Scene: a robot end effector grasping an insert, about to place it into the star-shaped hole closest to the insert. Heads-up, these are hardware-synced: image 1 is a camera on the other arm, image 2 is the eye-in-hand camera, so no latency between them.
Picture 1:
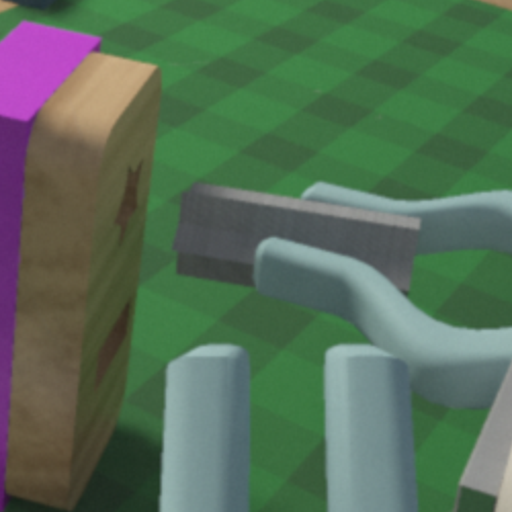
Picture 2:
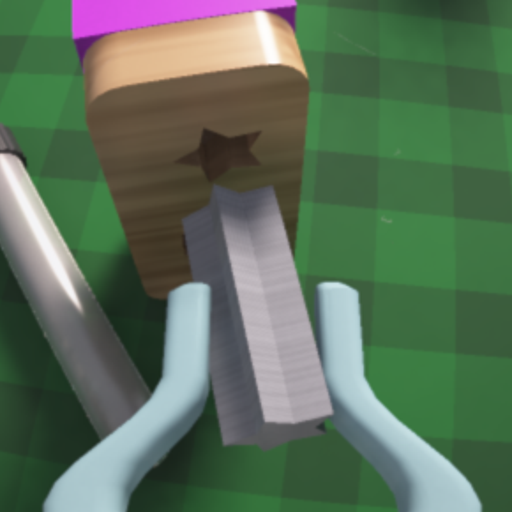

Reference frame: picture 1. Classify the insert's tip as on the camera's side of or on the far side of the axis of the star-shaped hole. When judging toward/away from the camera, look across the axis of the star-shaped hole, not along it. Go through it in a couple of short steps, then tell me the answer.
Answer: Picture 1: tip at (182, 226), star-shaped hole at (128, 200)
Picture 2: tip at (232, 210), star-shaped hole at (222, 154)
Let g be the gap along the axis, d the offset away from picture 1's camera, and s the offset downward in picture 1
s ≈ 2.5 mm
In picture 1 it looks 11.8 mm out along the axis: 0.98 g + 0.21 d = 11.8
In picture 2 it looks -0.1 mm across the axis (right is positive): 0.83 d - 0.56 s = -0.1
Solving: g = 11.7 mm, d = 1.6 mm
Final answer: Far side
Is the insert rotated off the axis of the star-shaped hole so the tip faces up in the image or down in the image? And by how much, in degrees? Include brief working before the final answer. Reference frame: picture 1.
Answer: Tip at (182, 226)
30 mm back along its center line: (329, 250)
If it were straight, that would be at (327, 260)
The difference has a component of 10.3 px up in the image
At about 5.04 px/mm, that's 10.3 / 5.04 = 2.0 mm
Its tail end leans asin(2.0 / 30) = 4° that way, so its tip points down in the image
Final answer: Down, 4°
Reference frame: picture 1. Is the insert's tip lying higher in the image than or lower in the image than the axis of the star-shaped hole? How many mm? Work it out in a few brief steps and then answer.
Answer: Tip at (182, 226), star-shaped hole at (128, 200)
Gap along the axis ≈ 11.7 mm
Pushed straight in, it lands at (127, 212)
Its miss has a component of 12.5 px down in the image
Scale that way ≈ 4.93 px/mm
Offset = 12.5 / 4.93 = 2.5 mm
Final answer: Lower, 2.5 mm
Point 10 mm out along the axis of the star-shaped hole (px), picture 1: (176, 211)
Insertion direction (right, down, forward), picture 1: [-0.96, -0.23, 0.16]
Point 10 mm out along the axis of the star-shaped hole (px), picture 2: (229, 195)
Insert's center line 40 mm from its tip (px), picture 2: (274, 398)
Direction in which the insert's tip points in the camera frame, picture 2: [-0.17, -0.82, 0.54]
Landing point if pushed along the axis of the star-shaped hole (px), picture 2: (223, 162)
